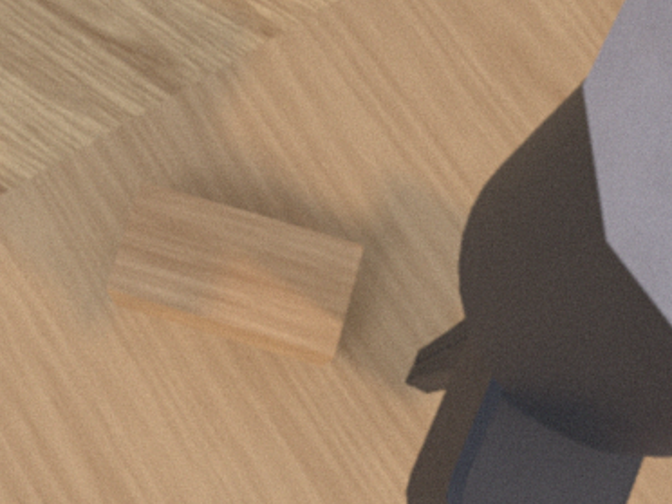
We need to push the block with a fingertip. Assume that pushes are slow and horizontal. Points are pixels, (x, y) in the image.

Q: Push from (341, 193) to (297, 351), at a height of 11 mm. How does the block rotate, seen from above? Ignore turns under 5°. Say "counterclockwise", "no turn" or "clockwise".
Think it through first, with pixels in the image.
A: In the image, it goes mostly down.
The center of mass is at (233, 276).
The push's line passes right of the center of mass.
Pushing down, right of the center of mass, turns it clockwise.
Answer: clockwise
